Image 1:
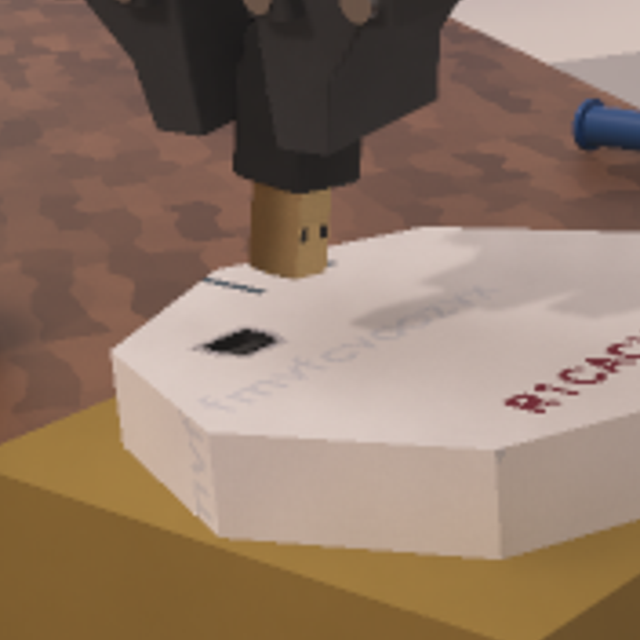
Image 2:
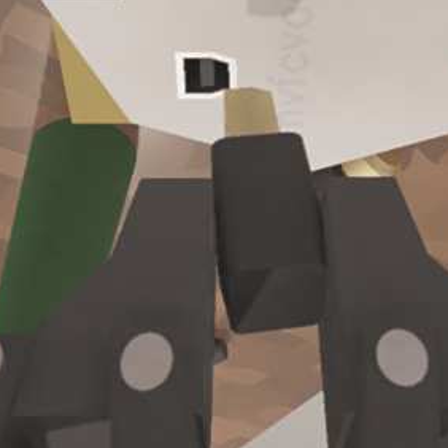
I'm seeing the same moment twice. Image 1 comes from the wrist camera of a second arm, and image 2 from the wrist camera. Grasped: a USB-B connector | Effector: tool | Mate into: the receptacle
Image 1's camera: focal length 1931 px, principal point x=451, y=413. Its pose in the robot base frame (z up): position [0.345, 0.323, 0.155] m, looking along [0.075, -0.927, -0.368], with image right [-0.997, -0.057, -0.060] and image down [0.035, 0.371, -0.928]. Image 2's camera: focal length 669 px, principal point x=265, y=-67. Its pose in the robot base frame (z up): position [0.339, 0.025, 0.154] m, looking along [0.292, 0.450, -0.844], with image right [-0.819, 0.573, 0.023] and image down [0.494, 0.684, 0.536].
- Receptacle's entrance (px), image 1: x=242, y=343
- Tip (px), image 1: x=290, y=269
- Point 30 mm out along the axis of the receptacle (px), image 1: x=218, y=117
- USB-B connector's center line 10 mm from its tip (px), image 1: x=295, y=194
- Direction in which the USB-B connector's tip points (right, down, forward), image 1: [-0.09, 0.93, 0.35]
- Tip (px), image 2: x=247, y=107
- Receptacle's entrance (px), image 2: x=206, y=75
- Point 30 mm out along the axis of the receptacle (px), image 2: x=194, y=242
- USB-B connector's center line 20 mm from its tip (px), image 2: x=264, y=214
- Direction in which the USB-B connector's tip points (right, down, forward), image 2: [-0.13, -0.44, 0.89]
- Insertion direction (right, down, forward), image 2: [-0.02, -0.54, 0.84]
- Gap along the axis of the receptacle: 10 mm
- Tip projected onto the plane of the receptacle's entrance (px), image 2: x=247, y=60
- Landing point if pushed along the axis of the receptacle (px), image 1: x=297, y=344
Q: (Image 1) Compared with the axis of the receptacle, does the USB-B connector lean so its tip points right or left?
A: Left
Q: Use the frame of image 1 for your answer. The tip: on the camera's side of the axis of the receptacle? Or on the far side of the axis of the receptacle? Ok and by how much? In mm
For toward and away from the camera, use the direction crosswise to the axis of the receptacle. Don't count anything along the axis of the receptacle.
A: 2 mm to the camera's side
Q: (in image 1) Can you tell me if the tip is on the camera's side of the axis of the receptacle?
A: Yes
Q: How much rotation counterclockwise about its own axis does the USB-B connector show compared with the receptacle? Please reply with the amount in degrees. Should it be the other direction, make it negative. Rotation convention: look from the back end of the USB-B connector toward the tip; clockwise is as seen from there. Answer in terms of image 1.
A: 0
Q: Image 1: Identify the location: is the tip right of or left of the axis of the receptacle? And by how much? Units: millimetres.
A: 7 mm right
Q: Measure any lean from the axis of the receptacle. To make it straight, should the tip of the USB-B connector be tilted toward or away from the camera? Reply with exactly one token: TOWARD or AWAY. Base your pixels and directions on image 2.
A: TOWARD
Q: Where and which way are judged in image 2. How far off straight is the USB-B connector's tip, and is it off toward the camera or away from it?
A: 6°, away from the camera
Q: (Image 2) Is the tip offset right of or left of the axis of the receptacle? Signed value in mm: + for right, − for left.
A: 7
